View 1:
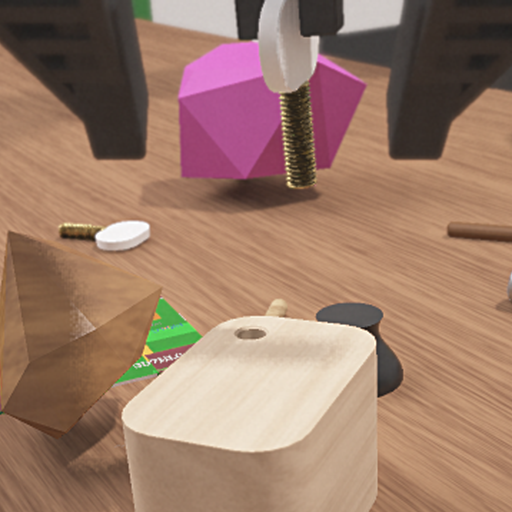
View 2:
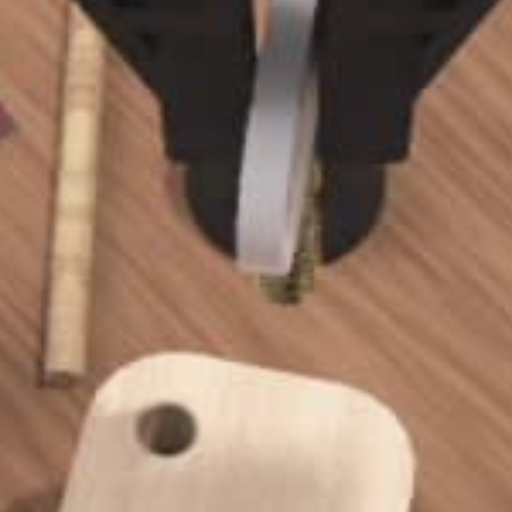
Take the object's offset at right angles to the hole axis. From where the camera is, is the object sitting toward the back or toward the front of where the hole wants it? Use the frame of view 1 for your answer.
front

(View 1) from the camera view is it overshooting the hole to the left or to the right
to the right

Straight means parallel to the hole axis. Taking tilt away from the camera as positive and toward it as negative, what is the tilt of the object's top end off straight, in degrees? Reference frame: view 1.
-2°

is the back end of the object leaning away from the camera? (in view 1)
no

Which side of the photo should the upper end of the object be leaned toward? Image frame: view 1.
The right.
